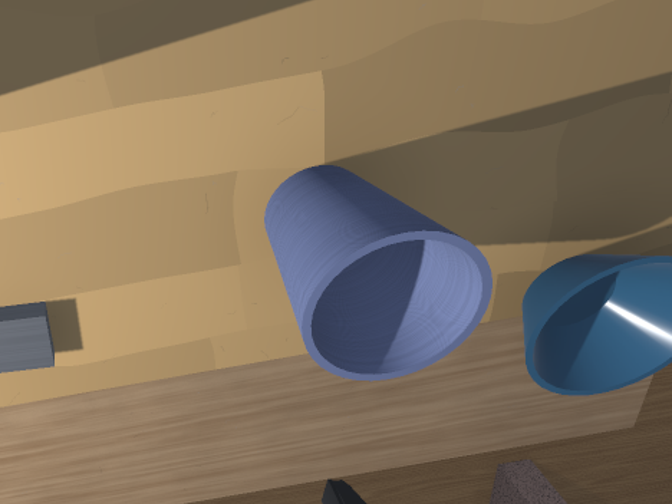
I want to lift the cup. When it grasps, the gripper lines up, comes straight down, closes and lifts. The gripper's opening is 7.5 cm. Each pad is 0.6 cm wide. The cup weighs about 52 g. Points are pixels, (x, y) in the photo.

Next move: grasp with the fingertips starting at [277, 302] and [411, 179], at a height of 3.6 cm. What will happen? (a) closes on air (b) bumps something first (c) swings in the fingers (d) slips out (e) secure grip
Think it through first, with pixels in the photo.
Way in: clear.
The fingers overlap it by 4.7 cm from their tips.
Width at the pads: 6.6 cm
Once gripped, the pads press on it head-on.
Weight: about 52 g
Center of mass: [347, 252], 0.4 cm horizontally from the middle of where it's gripped
The pads can hold that.
Answer: e
